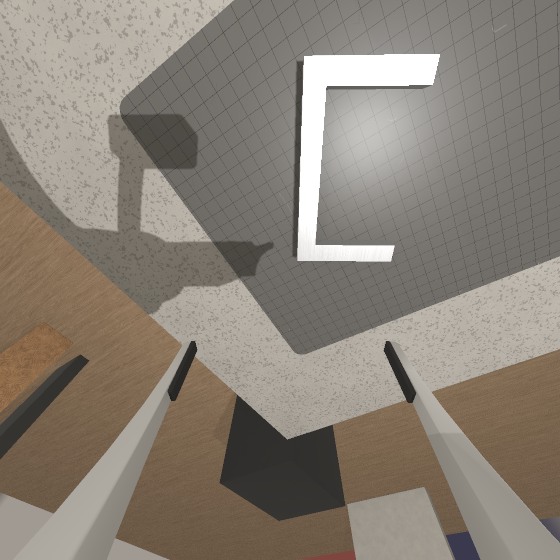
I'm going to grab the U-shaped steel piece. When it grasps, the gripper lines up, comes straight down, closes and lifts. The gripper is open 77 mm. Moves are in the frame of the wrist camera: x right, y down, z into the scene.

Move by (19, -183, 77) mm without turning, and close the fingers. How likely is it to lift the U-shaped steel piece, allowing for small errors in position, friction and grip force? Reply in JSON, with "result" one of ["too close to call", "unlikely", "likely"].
{"result": "unlikely"}
